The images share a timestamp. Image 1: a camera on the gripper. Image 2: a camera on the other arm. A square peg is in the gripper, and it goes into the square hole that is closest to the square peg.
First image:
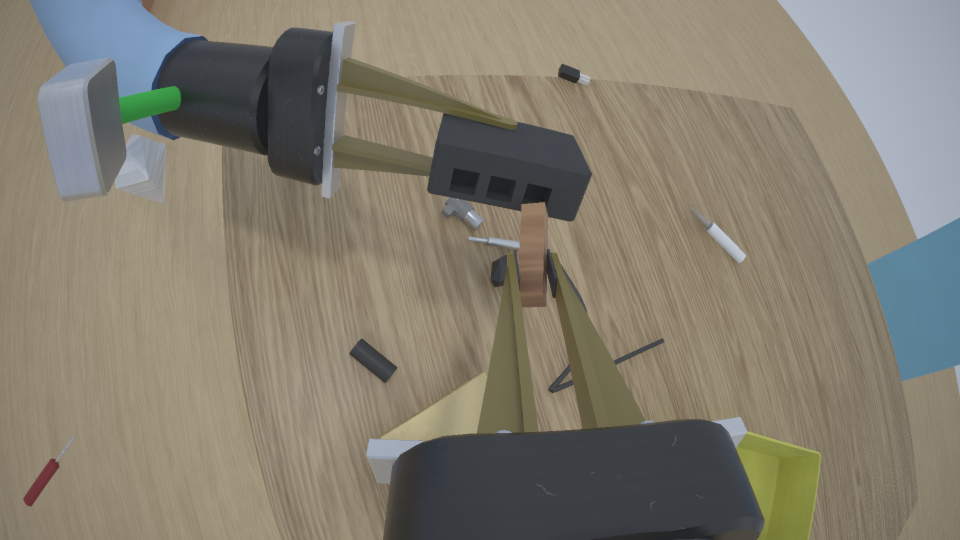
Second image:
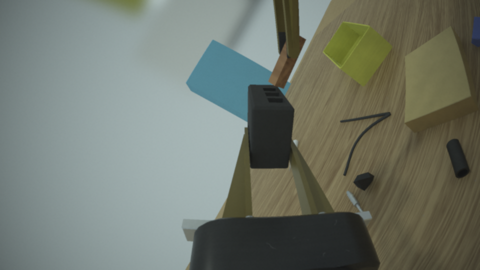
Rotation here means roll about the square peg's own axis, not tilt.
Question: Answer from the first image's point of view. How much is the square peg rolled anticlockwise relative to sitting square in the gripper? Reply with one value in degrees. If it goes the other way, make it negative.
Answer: 15
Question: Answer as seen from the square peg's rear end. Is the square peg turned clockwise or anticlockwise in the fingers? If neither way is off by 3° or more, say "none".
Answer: Anticlockwise
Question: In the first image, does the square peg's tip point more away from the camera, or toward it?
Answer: Away
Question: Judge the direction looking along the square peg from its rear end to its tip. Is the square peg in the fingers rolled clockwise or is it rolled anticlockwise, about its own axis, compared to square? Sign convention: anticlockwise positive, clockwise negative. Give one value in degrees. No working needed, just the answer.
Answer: 15
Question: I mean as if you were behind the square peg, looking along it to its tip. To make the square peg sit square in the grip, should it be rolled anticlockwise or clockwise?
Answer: Clockwise
